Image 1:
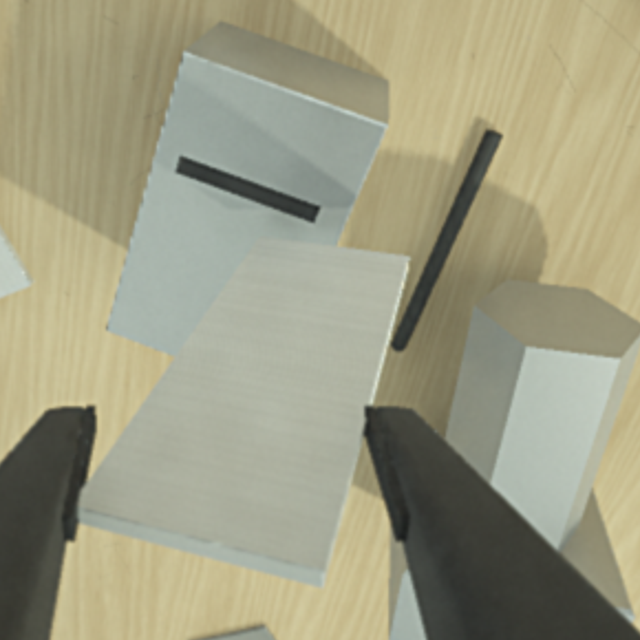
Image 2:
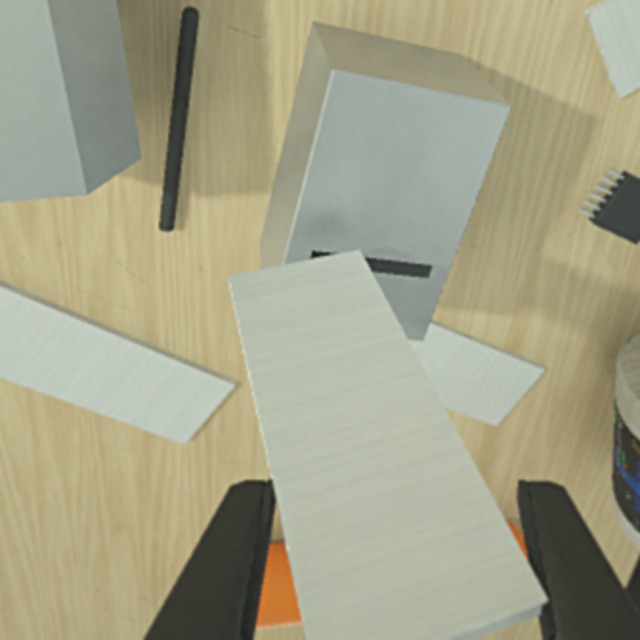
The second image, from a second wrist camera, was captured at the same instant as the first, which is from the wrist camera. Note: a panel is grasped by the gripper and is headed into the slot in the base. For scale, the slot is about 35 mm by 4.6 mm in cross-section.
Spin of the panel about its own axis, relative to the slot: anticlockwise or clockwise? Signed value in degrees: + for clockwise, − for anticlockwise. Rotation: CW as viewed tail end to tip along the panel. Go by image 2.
-17

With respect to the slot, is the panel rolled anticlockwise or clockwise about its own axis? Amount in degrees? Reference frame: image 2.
anticlockwise, 17°

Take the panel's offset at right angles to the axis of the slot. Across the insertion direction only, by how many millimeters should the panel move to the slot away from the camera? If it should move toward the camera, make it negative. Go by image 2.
+12.5 mm

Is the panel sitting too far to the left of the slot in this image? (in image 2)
Yes

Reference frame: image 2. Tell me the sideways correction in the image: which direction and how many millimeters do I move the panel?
Right, 19.5 mm

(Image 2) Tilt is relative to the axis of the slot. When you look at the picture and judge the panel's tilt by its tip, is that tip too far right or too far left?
The tip is too far left.

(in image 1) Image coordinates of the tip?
(332, 251)

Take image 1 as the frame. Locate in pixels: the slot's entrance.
(247, 189)

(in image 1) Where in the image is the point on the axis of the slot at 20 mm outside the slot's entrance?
(231, 222)

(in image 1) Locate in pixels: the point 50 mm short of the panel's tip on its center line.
(276, 368)

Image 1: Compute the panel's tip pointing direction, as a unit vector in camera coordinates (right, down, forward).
[0.33, -0.43, 0.84]

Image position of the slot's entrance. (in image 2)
(372, 264)

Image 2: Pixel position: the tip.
(295, 266)

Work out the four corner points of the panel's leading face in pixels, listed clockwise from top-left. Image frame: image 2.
(227, 275), (359, 249), (359, 258), (229, 285)

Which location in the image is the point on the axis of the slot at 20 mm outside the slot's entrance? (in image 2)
(387, 311)

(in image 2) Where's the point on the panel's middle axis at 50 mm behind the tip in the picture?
(351, 415)

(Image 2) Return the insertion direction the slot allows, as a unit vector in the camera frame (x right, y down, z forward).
[-0.19, -0.44, 0.87]

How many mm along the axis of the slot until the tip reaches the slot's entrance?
9.6 mm

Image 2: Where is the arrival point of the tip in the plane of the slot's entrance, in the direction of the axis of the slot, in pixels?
(292, 245)

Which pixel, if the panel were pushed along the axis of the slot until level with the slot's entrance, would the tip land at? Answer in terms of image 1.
(335, 234)
